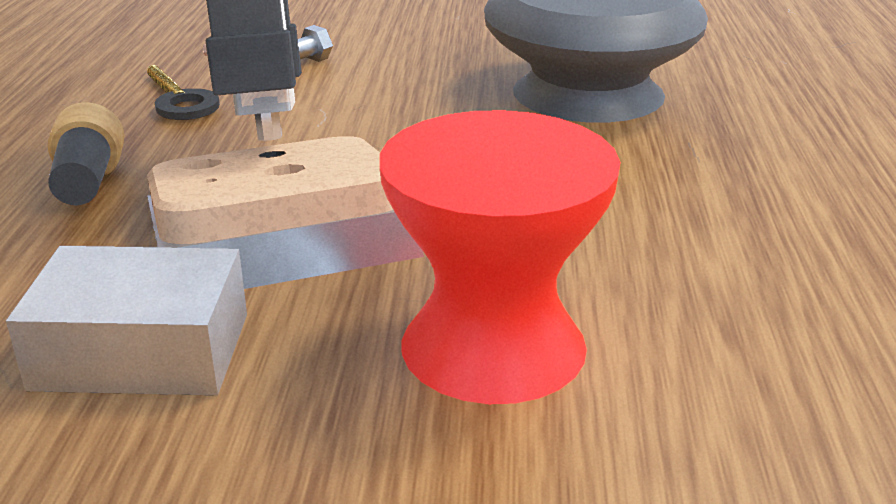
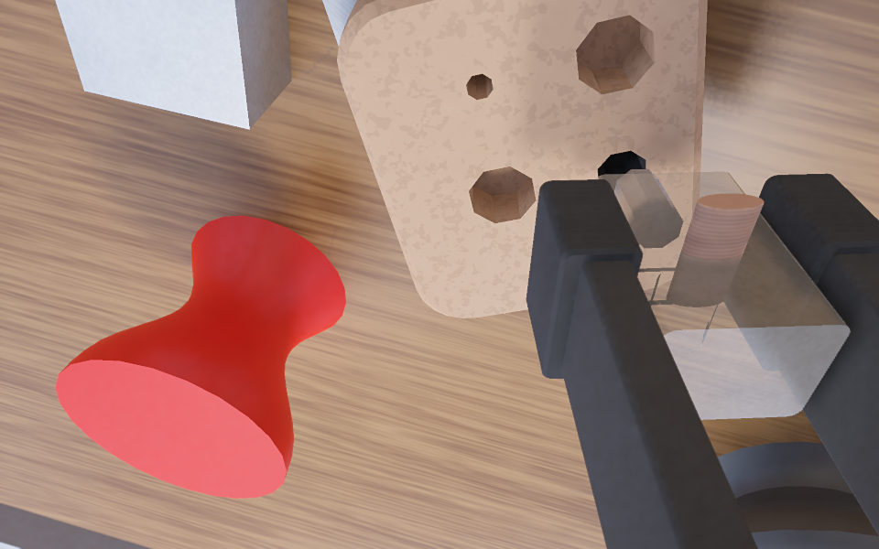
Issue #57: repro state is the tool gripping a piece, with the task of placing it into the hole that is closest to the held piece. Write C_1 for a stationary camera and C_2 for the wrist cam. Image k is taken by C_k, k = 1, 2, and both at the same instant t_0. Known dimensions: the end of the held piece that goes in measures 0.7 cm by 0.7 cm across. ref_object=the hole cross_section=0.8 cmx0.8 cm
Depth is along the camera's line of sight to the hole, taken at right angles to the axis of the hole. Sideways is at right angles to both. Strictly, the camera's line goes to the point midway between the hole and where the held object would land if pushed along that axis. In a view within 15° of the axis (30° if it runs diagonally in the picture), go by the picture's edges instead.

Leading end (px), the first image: (270, 138)
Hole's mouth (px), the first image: (272, 154)
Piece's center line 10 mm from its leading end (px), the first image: (265, 105)
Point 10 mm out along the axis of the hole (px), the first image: (268, 121)
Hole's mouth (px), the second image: (621, 172)
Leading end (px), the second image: (635, 186)
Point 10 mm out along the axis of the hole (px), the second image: (635, 206)
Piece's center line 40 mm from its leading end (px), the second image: (734, 373)
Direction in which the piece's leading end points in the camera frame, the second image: [-0.04, -0.65, 0.76]
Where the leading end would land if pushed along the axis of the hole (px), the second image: (629, 172)
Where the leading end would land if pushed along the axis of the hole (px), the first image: (272, 153)
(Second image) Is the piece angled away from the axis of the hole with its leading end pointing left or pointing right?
Left
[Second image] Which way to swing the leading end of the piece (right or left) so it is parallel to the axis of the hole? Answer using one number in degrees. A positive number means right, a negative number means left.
+3.0
